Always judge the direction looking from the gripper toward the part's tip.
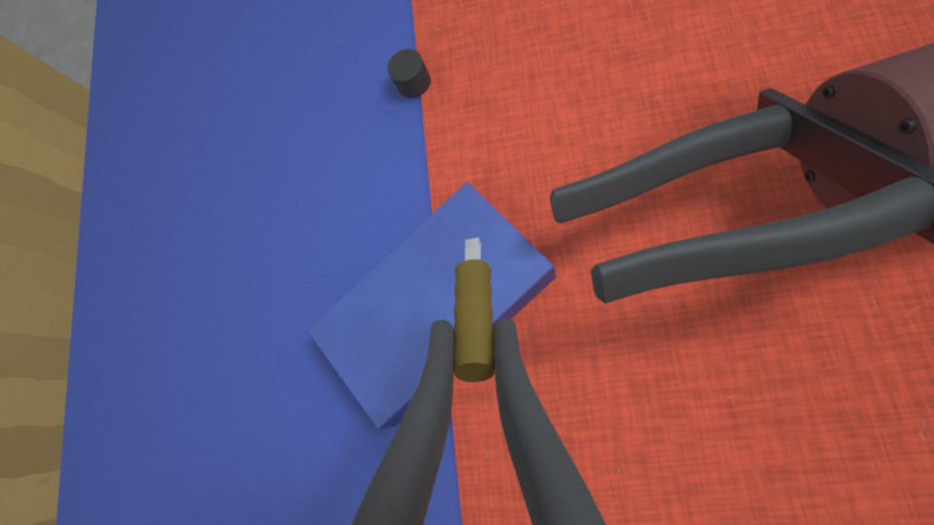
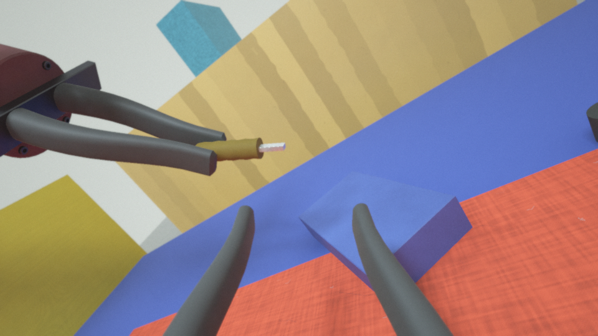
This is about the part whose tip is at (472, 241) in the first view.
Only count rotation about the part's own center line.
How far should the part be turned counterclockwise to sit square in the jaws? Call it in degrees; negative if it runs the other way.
-13
